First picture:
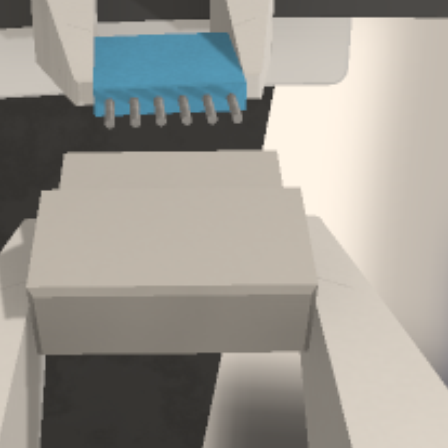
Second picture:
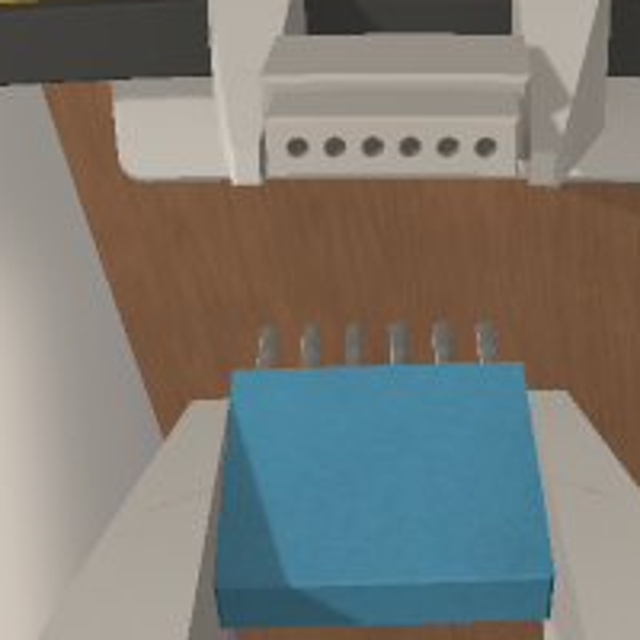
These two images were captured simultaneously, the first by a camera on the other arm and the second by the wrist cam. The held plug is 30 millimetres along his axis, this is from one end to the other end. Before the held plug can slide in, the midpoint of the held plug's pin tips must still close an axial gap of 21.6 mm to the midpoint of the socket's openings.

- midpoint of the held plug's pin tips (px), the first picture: (174, 121)
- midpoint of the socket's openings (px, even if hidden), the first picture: (170, 171)
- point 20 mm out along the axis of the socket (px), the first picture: (169, 80)
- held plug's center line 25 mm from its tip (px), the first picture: (163, 56)
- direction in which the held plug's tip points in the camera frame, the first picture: [0.07, 0.58, -0.81]
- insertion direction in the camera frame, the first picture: [0.01, 0.69, -0.72]
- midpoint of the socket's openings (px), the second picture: (392, 148)
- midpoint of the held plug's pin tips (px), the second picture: (376, 329)
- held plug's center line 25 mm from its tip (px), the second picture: (383, 551)
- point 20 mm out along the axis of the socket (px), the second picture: (382, 236)
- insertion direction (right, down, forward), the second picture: [0.04, -0.59, 0.81]
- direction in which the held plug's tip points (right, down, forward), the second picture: [-0.03, -0.70, 0.71]
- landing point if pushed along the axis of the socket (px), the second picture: (387, 222)
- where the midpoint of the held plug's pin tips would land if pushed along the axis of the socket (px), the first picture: (175, 222)
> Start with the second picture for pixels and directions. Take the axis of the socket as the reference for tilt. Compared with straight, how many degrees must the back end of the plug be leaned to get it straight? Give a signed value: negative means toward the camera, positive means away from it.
-8°
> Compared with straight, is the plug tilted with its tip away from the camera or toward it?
It's tilted with its tip toward the camera.
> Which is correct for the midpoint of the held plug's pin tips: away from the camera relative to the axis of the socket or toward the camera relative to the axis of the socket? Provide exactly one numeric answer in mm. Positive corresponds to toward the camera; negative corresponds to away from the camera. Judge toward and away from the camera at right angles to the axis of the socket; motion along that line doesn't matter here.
-7.6
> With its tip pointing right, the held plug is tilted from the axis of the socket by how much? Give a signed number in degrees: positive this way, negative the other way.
-5
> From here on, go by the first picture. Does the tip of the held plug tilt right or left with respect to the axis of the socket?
right
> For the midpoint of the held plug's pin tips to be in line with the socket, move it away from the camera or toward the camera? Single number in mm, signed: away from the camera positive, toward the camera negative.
-7.6
